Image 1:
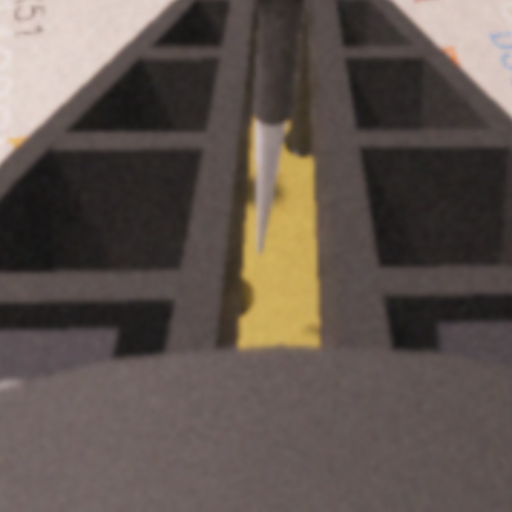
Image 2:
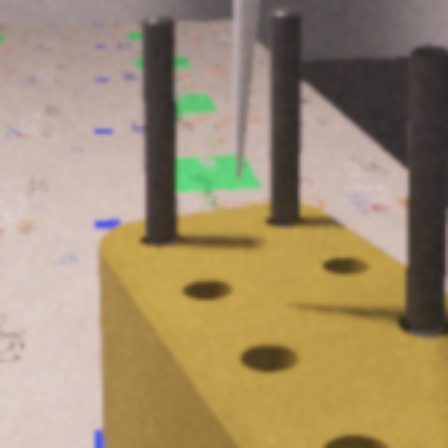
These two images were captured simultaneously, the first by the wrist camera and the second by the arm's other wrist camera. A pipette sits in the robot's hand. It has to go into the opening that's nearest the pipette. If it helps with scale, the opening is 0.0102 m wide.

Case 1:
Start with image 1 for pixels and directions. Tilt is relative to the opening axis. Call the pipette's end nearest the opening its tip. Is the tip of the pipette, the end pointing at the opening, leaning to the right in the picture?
No

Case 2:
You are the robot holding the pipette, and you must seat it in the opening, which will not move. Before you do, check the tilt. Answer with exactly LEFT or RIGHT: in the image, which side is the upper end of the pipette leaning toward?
RIGHT

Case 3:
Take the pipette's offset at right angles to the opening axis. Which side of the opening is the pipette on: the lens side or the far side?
the lens side

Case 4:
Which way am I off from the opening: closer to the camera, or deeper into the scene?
Closer to the camera.

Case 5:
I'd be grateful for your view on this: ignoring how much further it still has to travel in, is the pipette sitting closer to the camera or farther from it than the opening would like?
closer

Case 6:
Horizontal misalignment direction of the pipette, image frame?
right
